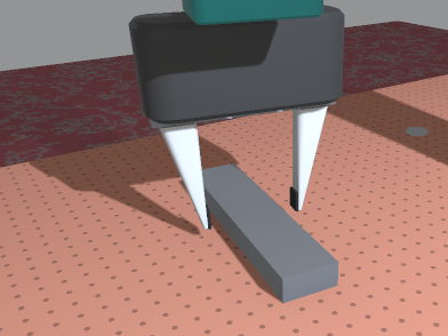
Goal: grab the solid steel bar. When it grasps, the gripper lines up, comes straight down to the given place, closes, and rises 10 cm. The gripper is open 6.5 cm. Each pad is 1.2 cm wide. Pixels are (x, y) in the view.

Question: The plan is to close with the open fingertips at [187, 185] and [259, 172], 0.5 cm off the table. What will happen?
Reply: It swings in the fingers, since they grip too far from its center of mass.
